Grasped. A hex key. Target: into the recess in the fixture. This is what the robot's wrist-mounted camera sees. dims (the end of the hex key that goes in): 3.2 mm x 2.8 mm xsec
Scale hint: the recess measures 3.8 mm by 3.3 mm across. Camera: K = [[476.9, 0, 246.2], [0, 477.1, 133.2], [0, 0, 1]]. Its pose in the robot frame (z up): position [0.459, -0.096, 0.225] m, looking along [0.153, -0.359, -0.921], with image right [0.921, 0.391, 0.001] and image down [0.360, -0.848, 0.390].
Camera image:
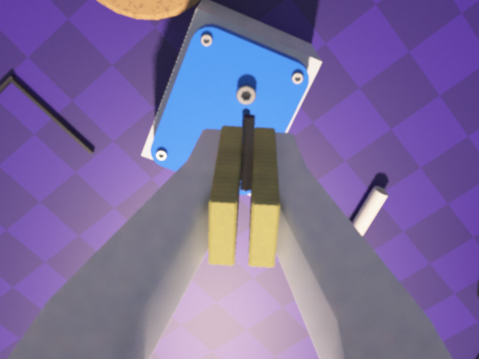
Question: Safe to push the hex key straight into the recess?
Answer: Not yet. Turn the hex key 20° clockwise, as seen from its rear end. Then guide it straight in.

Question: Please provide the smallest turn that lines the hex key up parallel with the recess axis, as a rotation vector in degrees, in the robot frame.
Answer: [0, 0, 0]

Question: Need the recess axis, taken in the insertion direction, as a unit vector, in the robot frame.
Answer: [0.00, 0.00, -1.00]
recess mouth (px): (246, 95)
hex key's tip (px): (246, 111)
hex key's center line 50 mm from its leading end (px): (246, 177)
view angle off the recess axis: 18°
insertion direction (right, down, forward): [0.00, -0.39, 0.92]
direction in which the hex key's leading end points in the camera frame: [0.00, -0.39, 0.92]
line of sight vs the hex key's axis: 20°
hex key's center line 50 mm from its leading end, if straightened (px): (246, 177)
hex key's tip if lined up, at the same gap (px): (246, 111)
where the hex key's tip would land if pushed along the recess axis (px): (246, 96)
